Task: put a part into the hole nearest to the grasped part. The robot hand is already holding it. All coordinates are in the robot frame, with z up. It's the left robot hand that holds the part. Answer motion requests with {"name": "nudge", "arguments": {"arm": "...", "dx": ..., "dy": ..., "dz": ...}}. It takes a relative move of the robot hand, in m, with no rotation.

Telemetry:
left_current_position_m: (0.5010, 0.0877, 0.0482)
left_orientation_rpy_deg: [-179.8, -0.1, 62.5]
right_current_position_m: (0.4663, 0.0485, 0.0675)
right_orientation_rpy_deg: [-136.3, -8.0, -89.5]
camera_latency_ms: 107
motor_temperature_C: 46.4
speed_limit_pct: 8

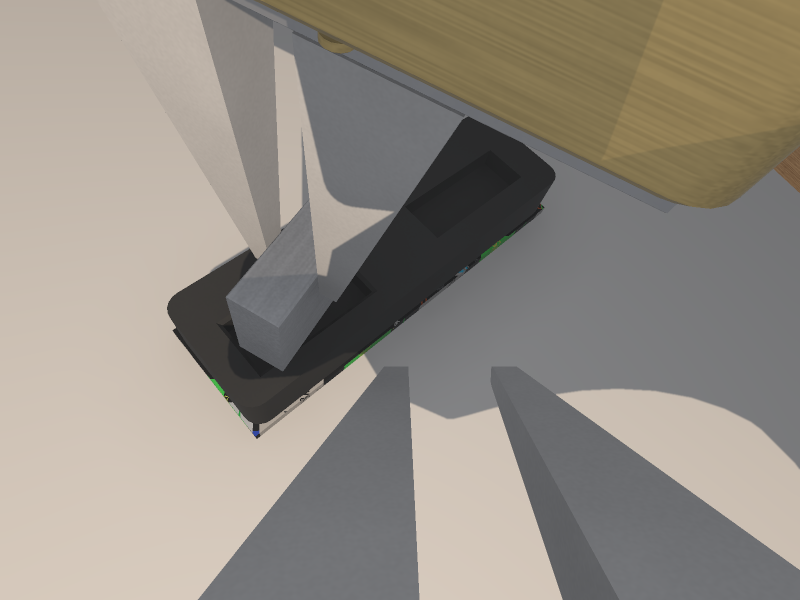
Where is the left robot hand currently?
(0.5010, 0.0877, 0.0482)
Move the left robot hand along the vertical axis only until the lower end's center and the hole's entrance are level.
{"name": "nudge", "arguments": {"arm": "left", "dx": 0.0000, "dy": 0.0000, "dz": -0.0008}}
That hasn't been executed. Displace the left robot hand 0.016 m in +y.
{"name": "nudge", "arguments": {"arm": "left", "dx": 0.0000, "dy": 0.0160, "dz": 0.0000}}
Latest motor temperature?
46.4 C
